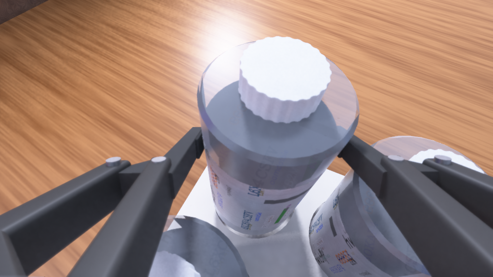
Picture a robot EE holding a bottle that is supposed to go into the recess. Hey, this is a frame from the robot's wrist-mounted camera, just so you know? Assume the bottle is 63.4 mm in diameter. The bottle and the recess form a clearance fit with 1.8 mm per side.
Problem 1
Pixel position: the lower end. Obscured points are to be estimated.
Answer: [252, 193]
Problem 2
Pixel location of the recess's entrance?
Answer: [254, 195]
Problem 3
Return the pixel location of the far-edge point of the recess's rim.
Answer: [255, 158]
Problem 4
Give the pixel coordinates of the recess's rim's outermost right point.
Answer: [295, 196]
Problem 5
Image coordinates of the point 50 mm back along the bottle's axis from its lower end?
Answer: [259, 166]
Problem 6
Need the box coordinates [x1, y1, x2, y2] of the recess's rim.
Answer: [213, 158, 295, 238]
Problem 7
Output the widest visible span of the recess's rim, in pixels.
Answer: 82 px
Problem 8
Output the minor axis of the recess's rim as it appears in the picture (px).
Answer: 79 px
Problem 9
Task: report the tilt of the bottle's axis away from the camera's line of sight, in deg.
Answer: 20°
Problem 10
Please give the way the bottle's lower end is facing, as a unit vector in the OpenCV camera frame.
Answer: [-0.06, 0.52, 0.85]
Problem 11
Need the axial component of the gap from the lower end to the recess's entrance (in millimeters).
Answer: 6.8 mm
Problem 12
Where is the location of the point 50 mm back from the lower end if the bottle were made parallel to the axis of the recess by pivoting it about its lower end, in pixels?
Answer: [253, 164]
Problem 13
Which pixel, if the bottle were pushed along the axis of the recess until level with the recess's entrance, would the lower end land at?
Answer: [252, 196]
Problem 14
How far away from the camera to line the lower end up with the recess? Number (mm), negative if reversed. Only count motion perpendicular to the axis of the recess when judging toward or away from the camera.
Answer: 1.1
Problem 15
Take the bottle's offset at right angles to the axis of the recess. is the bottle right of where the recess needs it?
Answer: no
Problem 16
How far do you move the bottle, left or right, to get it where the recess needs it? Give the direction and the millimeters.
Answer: 1.4 mm right
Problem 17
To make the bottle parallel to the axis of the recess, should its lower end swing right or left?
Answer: Right
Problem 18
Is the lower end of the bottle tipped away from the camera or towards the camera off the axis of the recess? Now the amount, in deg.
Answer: Away, 1°
